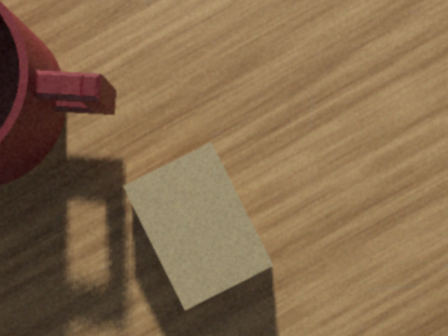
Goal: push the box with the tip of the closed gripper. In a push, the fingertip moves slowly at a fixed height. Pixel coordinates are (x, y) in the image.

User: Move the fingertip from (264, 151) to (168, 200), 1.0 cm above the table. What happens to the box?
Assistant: It slides, and turns counterclockwise by about 50° (seen from above).

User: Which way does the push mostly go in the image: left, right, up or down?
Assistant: left
